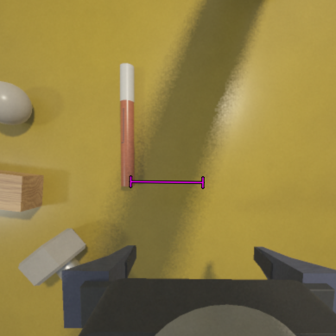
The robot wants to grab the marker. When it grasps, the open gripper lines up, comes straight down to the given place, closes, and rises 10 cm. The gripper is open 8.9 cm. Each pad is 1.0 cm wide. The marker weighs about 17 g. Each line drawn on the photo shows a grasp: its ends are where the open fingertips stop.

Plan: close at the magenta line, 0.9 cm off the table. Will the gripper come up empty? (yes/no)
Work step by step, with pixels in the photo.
Open fingertips: (130, 181) and (202, 182)
Way in: a finger hits the marker at (126, 185).
Answer: yes
